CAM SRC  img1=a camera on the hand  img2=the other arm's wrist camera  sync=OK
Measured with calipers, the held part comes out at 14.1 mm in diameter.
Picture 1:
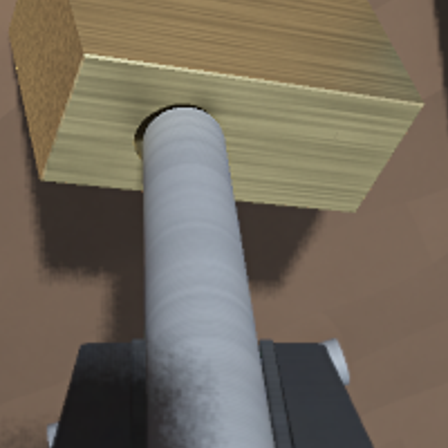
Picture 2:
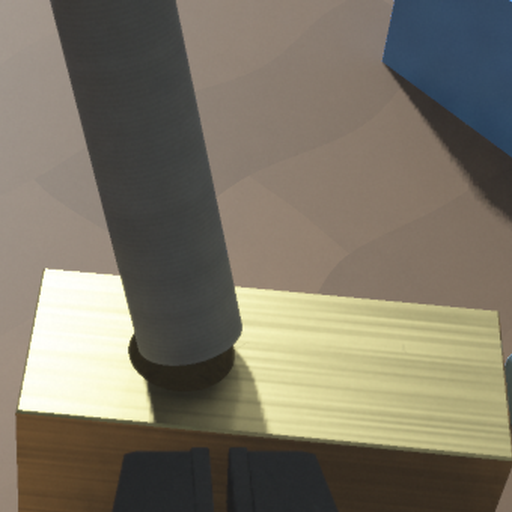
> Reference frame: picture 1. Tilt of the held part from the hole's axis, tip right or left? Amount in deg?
right, 6 deg

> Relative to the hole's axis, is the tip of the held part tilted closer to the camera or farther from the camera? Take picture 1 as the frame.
farther

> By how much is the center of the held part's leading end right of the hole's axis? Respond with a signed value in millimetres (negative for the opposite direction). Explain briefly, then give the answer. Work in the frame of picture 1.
Tip at (183, 146), hole at (174, 136)
Gap along the axis ≈ 2.7 mm
Pushed straight in, it lands at (180, 135)
Its miss has a component of 5.7 px right
Scale that way ≈ 5.87 px/mm
Offset = 5.7 / 5.87 = 1.0 mm
Final answer: 1.0
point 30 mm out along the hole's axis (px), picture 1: (217, 265)
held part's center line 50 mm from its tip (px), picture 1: (197, 305)
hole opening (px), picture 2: (181, 351)
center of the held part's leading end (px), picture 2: (190, 336)
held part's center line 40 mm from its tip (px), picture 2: (123, 47)
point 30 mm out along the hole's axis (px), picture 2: (198, 175)
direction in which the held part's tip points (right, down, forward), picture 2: [0.22, 0.80, 0.55]
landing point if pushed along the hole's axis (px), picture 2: (188, 350)

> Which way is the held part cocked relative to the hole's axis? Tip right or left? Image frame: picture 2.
right
